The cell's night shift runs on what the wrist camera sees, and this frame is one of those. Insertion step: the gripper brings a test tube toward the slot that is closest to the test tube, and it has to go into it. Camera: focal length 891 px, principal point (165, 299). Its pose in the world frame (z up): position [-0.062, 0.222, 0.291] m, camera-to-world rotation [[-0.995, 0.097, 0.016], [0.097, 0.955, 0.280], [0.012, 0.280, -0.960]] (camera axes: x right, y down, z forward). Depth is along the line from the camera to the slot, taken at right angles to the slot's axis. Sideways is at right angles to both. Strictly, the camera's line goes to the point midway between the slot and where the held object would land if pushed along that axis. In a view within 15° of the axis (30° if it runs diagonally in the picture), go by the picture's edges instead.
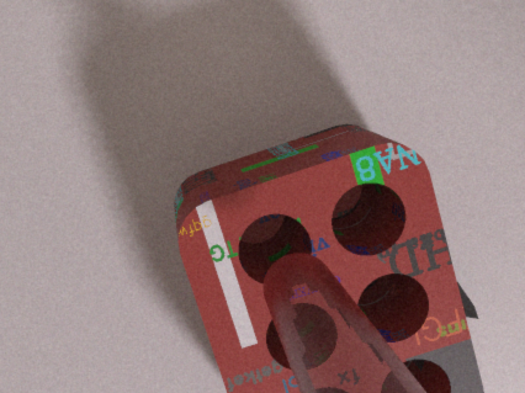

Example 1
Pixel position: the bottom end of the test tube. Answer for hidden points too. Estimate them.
(297, 286)

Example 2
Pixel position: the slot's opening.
(275, 250)

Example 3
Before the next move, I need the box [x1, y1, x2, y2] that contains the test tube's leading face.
[266, 255, 329, 316]

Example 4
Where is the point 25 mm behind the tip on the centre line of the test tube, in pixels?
(312, 312)

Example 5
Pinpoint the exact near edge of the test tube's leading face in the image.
(282, 260)

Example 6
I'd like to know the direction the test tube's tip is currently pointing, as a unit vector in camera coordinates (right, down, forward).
[0.02, -0.23, 0.97]

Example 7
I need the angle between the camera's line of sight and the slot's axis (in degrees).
15

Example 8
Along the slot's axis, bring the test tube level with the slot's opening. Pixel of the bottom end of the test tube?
(282, 260)

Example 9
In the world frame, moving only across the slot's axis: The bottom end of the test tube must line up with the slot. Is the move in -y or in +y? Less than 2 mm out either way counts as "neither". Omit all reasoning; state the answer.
-y

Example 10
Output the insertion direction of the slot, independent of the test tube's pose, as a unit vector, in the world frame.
[0.00, 0.00, -1.00]

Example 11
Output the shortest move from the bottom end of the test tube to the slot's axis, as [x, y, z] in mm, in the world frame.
[1.9, -3.1, 0.0]

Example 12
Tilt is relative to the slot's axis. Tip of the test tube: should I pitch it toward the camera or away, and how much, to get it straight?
Toward, 3°

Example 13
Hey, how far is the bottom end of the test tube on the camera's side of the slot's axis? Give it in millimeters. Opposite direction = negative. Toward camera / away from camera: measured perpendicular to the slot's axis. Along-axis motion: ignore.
-3.6

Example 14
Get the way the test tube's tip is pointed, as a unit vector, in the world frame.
[-0.03, 0.05, -1.00]

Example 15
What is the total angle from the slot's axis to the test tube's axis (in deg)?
3
